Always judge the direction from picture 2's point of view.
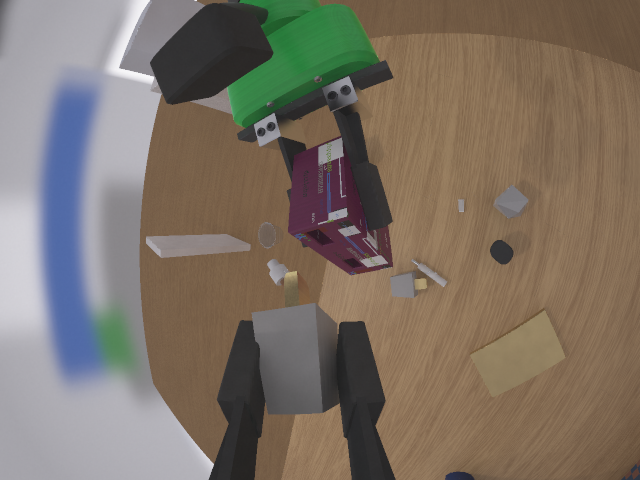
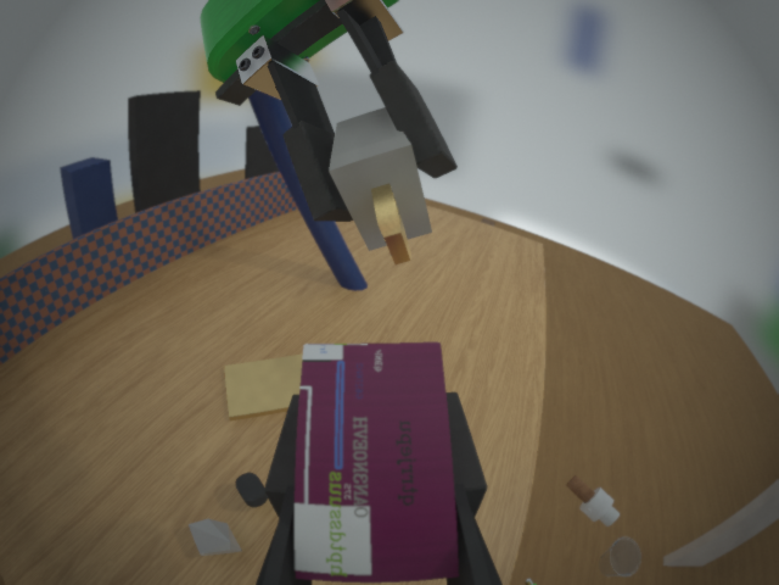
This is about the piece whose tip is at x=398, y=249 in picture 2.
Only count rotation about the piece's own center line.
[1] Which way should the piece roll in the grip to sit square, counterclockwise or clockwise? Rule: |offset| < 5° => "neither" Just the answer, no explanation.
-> Counterclockwise

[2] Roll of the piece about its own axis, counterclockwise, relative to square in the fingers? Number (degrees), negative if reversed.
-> -18
